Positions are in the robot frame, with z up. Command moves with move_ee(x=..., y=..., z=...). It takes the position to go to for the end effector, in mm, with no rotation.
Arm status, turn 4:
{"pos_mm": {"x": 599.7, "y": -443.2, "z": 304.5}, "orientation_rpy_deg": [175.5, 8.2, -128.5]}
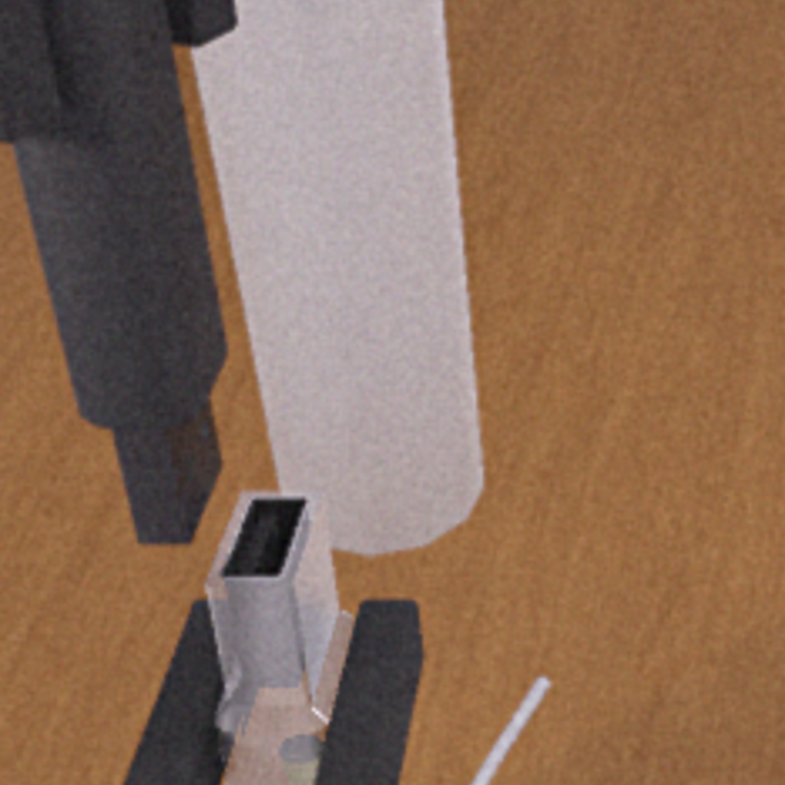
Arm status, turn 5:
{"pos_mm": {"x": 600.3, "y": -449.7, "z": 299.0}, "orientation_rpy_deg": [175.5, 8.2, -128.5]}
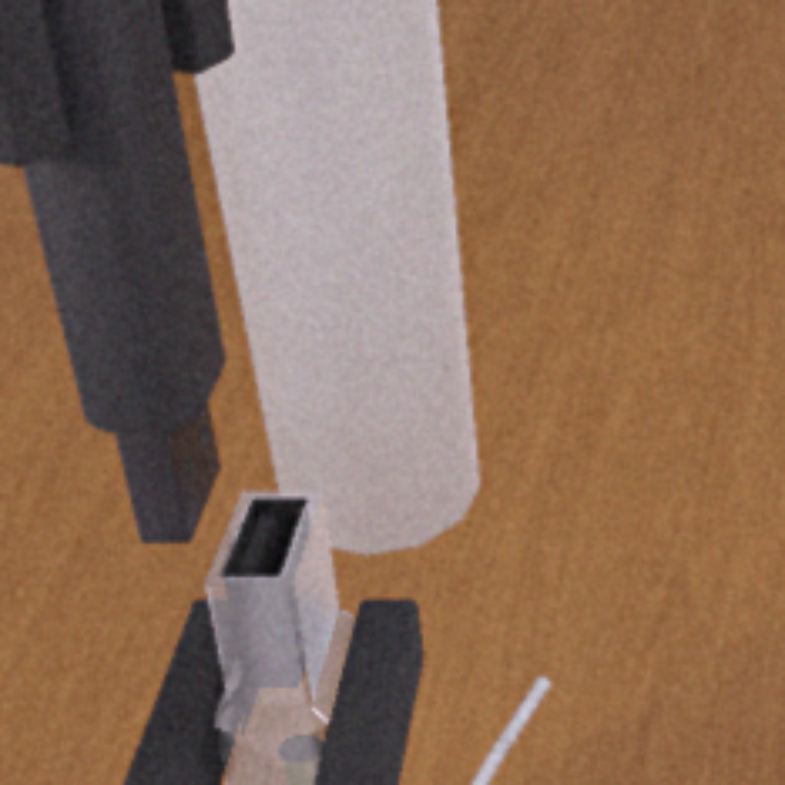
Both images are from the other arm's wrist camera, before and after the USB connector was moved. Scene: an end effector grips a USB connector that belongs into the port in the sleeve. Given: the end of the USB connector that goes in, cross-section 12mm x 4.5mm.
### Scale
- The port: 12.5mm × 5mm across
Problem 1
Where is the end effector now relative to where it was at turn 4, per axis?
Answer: {"x": 0.6, "y": -6.5, "z": -5.5}
